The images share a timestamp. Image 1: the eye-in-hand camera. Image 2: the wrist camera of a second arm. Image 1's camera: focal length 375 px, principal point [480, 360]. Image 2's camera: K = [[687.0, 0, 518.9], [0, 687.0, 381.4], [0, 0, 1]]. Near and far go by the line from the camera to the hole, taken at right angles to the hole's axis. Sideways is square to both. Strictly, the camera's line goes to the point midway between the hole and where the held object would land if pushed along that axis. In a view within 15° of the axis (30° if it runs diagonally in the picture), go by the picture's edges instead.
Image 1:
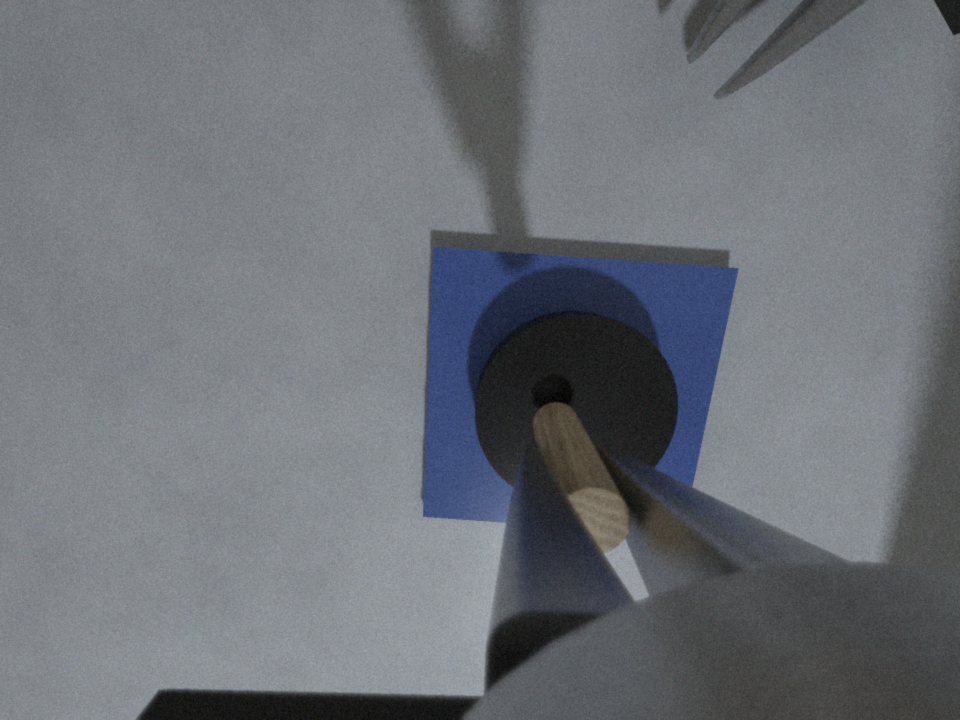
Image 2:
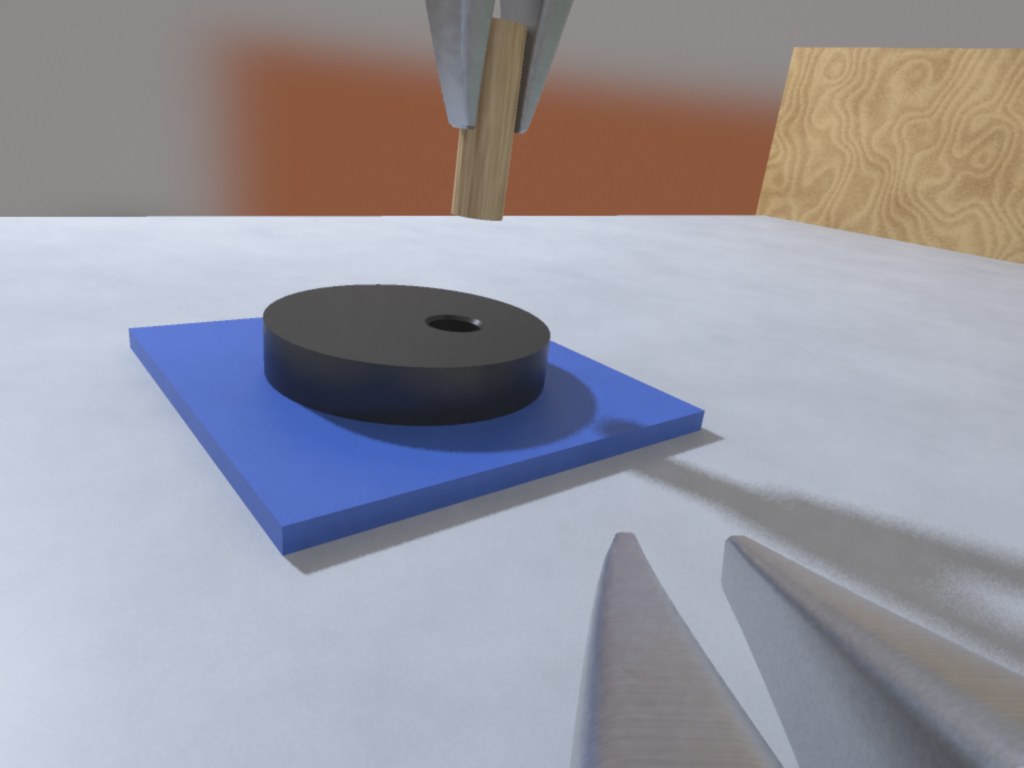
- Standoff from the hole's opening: 32.9 mm
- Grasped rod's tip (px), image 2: [476, 216]
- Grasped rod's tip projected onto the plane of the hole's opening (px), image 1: [541, 394]
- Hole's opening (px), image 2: [454, 323]

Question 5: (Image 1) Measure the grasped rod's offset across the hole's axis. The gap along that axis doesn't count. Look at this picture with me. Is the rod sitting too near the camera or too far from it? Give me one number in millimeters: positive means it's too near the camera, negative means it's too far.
+2.6 mm
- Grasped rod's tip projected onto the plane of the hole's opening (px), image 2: [467, 321]

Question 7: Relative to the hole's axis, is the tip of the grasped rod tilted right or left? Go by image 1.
Right

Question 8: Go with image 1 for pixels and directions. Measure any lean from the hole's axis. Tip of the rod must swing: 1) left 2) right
1
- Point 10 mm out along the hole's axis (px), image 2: [457, 292]
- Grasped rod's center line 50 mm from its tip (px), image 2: [498, 33]
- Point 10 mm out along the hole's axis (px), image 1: [558, 402]
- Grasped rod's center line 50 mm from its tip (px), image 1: [589, 514]
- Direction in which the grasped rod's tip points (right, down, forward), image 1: [0.05, -0.21, 0.98]

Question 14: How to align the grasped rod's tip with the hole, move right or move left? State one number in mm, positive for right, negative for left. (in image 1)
4.4

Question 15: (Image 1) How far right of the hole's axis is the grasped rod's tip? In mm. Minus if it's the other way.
-4.4
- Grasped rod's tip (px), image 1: [555, 424]

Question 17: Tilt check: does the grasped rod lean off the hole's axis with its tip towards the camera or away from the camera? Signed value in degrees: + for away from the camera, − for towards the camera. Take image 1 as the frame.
1

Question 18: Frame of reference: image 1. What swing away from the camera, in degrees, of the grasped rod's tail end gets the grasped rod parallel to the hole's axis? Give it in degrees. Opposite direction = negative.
1
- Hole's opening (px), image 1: [553, 395]

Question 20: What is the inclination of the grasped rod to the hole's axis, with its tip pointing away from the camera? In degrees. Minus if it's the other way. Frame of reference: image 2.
-1

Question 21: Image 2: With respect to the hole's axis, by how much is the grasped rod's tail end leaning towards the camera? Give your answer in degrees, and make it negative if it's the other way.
-1

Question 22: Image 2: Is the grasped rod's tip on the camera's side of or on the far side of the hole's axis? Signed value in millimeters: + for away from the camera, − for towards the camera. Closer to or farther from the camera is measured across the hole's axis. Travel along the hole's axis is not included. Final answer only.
3.1

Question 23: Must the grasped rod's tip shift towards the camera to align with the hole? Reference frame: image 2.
Yes
